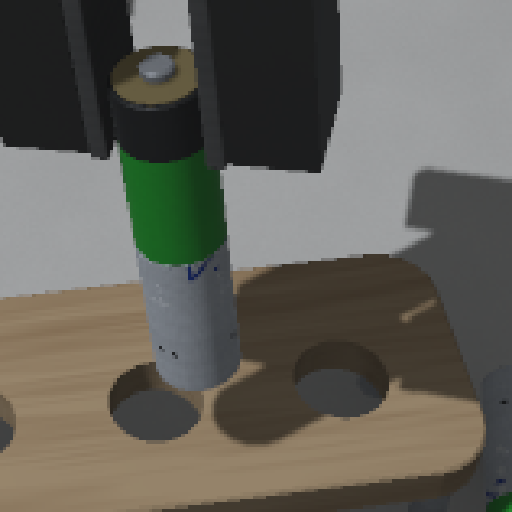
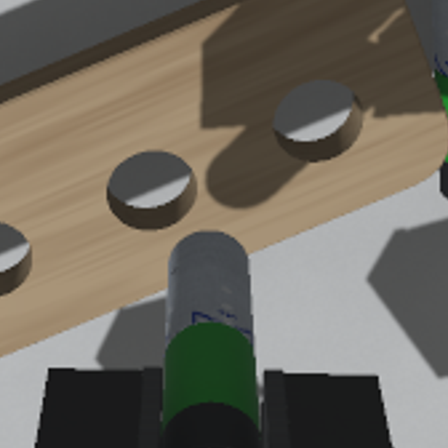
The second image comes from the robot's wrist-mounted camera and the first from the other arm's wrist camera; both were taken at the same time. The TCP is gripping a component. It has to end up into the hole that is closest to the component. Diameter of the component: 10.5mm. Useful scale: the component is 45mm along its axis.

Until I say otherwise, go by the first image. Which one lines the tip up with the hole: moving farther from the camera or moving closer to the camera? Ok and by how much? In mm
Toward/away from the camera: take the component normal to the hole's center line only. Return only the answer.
farther, 4.0 mm
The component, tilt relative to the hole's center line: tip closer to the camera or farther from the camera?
closer
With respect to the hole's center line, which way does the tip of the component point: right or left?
right
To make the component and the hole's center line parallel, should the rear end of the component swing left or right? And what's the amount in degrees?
right, 6.7°
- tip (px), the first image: (198, 360)
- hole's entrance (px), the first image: (156, 401)
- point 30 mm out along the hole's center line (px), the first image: (156, 251)
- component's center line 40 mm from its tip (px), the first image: (162, 104)
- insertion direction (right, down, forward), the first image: [0.03, 0.67, 0.74]
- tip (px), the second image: (208, 264)
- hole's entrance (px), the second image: (152, 191)
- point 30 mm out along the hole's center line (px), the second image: (176, 318)
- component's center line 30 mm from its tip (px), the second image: (210, 405)
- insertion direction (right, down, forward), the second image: [-0.13, -0.37, 0.92]
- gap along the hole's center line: 14.7 mm
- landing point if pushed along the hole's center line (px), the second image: (194, 206)
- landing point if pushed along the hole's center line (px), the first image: (195, 427)
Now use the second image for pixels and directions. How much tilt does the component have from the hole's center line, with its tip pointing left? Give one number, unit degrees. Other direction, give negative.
-6.8
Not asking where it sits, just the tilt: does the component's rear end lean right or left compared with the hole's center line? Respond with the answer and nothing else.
left
